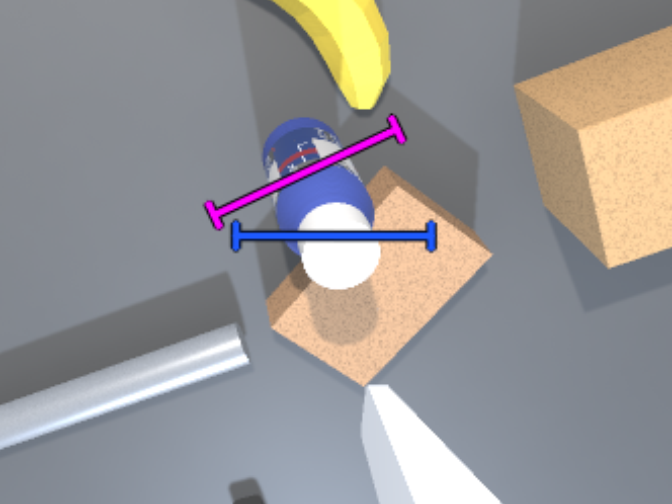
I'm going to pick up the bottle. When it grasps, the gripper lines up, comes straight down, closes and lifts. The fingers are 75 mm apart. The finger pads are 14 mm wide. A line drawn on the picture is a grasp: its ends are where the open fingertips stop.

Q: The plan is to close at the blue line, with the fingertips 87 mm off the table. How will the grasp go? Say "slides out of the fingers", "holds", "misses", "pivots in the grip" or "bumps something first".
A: holds
